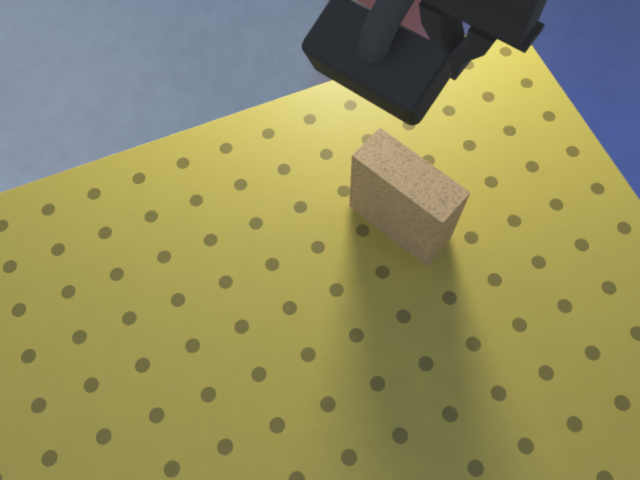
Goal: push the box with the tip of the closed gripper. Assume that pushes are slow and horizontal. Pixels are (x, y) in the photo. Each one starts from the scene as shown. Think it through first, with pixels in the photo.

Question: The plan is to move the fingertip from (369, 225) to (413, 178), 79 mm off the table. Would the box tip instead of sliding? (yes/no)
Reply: Center of mass: (404, 199)
The push is 79 mm up, and the edge of the base is 20 mm past the center of mass.
Tipping takes table friction over about 0.3, and most tables have more.
Answer: yes

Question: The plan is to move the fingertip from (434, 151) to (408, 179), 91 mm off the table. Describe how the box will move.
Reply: Center of mass: (404, 199)
The push is 91 mm up, and the edge of the base is 20 mm past the center of mass.
Tipping takes table friction over about 0.2, and most tables have more.
Answer: It starts to tip over.
